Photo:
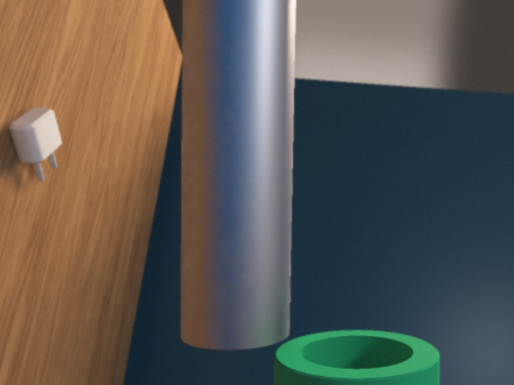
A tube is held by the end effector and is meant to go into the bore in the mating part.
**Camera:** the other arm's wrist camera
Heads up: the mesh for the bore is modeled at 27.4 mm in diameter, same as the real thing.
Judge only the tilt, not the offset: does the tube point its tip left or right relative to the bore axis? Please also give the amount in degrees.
left, 1.4°

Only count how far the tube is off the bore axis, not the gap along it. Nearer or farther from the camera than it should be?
farther

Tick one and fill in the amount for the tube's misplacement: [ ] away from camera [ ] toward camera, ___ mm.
Away from camera, 4 mm

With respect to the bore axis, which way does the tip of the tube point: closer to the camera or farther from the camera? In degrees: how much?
farther, 1.4°

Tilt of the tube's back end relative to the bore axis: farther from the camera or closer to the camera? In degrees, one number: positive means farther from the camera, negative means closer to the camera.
-1.4
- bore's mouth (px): (356, 350)
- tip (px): (236, 333)
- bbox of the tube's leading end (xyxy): [181, 320, 289, 349]
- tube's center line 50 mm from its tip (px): (238, 127)
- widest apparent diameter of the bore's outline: 113 px
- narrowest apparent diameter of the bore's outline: 33 px
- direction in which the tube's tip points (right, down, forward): [-0.03, 1.00, 0.06]

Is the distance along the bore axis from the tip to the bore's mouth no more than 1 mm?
no
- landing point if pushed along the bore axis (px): (236, 349)
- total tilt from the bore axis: 2.0°
